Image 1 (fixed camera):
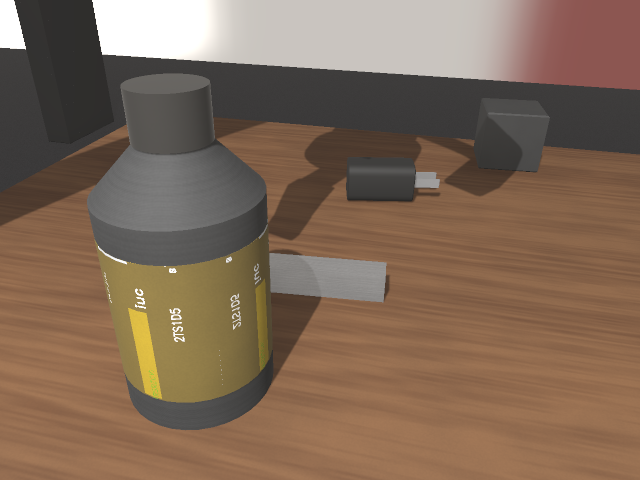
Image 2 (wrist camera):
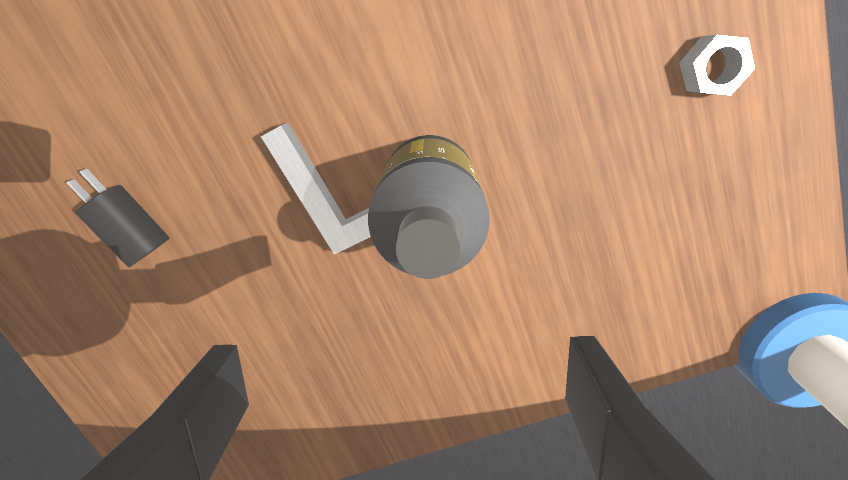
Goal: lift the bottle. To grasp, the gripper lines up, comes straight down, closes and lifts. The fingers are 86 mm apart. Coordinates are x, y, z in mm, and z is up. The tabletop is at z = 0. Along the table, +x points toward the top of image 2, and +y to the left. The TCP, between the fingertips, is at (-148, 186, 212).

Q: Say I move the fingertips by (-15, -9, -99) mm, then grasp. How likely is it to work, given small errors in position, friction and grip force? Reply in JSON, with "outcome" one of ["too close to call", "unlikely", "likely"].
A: {"outcome": "too close to call"}
